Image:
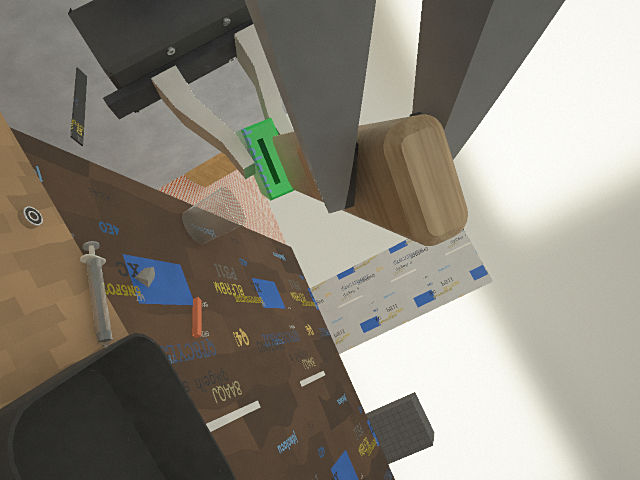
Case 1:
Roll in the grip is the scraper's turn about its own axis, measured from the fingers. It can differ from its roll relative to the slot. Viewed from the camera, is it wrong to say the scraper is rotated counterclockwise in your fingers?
No
